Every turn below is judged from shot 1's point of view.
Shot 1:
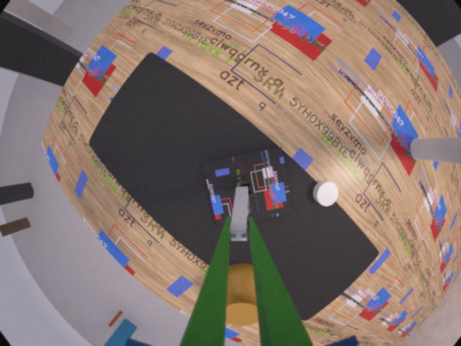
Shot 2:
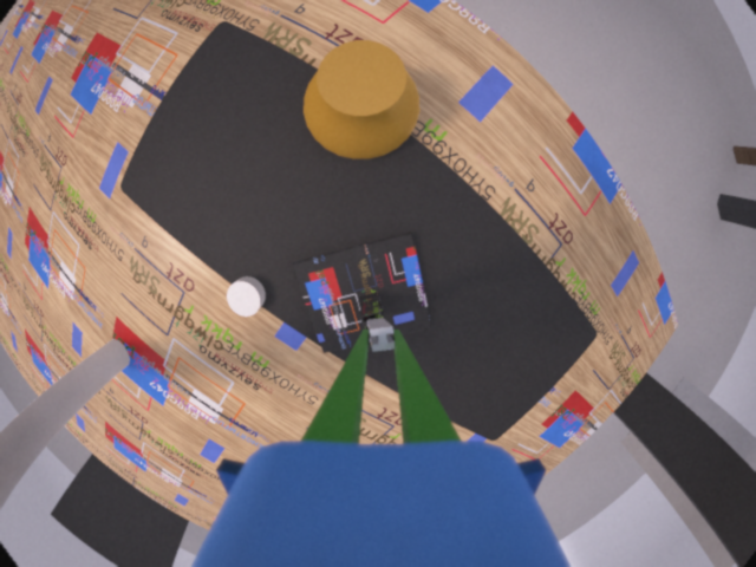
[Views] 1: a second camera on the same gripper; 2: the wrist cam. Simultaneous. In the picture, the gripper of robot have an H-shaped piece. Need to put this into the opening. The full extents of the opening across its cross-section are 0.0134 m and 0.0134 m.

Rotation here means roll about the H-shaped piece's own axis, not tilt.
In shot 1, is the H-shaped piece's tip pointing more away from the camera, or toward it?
away
